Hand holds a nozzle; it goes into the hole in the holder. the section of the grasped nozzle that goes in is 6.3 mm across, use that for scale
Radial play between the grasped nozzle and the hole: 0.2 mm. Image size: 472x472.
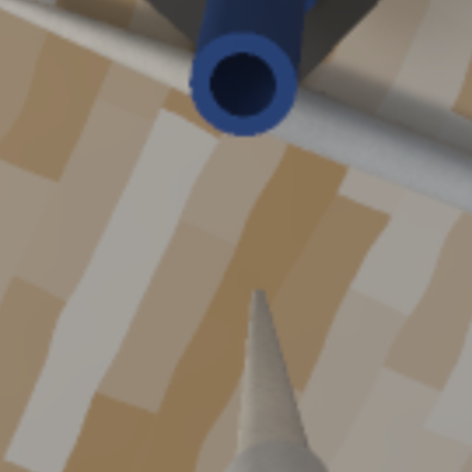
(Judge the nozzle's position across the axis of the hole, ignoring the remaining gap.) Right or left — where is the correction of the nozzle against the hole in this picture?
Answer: Left

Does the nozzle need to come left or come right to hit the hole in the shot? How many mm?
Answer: Left, 4.3 mm

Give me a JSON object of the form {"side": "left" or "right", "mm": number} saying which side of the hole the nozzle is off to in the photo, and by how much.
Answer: {"side": "right", "mm": 4.3}

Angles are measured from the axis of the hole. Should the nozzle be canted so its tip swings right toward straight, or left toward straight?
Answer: Right

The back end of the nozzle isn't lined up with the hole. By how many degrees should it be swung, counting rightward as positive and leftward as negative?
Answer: -4°

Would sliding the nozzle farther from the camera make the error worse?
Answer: Yes

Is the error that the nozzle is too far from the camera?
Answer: Yes

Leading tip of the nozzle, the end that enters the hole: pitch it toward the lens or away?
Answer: Toward the lens

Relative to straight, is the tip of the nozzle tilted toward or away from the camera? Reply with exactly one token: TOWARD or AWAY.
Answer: AWAY
